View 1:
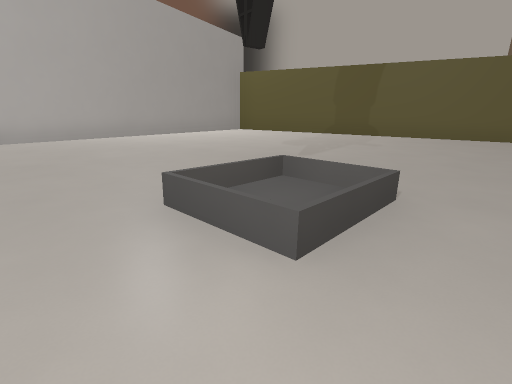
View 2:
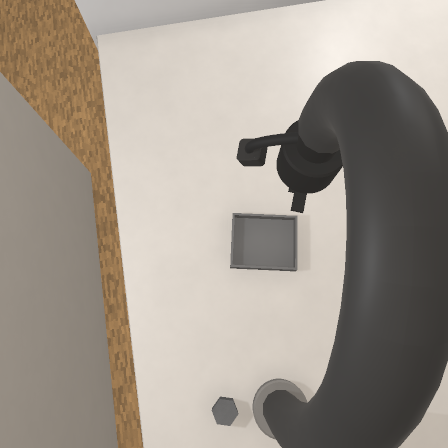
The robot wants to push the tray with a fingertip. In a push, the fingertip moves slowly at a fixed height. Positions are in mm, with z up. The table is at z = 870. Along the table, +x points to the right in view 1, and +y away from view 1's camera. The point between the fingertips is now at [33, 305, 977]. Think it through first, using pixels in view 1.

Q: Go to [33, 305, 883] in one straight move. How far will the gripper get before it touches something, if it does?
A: Path of the gripper's tip: [254, 47] to [252, 162]
Height above the table: 107 mm to 13 mm
Nothing is in the way.
Answer: All the way
